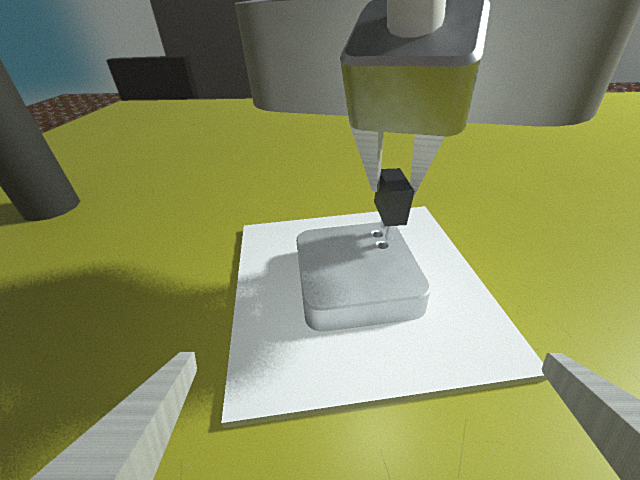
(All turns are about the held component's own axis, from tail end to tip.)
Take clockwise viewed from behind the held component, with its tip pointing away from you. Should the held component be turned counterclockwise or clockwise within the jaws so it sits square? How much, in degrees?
clockwise, 29°

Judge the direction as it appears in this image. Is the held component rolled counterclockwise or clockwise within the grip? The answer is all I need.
counterclockwise

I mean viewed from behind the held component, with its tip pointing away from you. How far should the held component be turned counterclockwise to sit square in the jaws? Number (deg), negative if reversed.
-29

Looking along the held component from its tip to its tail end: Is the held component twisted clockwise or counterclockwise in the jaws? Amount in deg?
clockwise, 29°
